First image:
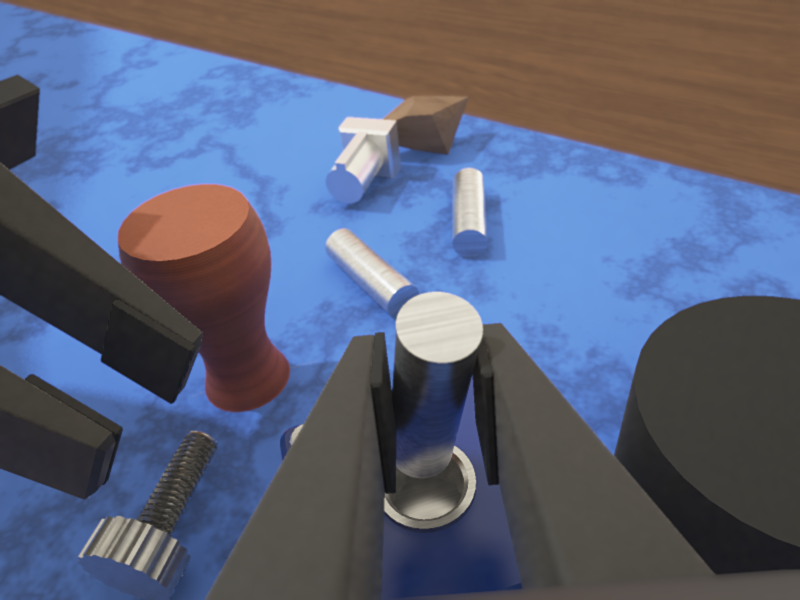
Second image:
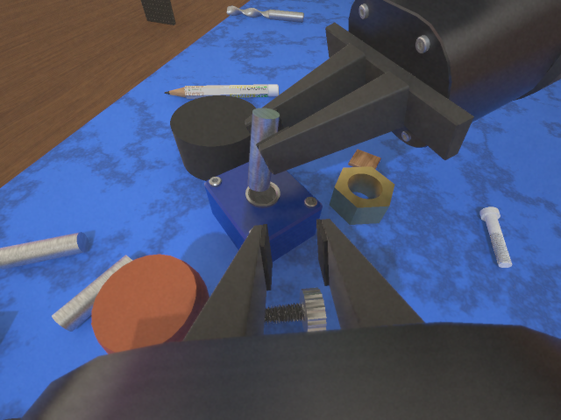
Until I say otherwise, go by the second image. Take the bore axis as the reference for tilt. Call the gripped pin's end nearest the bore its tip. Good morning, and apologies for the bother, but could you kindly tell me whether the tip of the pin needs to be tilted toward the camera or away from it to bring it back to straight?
Away
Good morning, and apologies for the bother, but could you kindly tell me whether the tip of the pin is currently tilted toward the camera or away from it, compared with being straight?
Toward
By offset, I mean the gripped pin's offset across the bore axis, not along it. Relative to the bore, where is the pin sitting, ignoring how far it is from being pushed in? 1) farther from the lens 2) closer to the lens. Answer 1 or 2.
2
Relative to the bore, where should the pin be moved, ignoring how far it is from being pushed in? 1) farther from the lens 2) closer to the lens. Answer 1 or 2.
1
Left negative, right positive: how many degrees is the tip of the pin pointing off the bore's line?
-6°
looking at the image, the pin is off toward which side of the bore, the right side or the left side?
the left side
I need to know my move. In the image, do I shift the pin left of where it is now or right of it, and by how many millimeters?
Right of it, 1.9 mm
